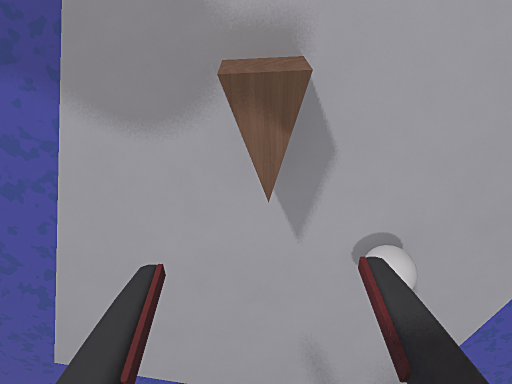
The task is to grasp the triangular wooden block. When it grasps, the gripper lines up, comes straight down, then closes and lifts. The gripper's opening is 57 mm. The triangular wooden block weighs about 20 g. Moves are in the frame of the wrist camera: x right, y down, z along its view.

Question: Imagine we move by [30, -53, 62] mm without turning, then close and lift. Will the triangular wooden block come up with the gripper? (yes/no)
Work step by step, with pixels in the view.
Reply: Open fingertips: [262, 128] and [381, 124]
Their height above the table: 13 mm
Way in: a finger hits the triangular wooden block at [261, 146].
Answer: no

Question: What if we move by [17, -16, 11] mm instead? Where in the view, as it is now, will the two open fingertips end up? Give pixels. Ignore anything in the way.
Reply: [226, 210] and [400, 204]

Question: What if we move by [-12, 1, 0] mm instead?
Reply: [123, 273] and [316, 266]
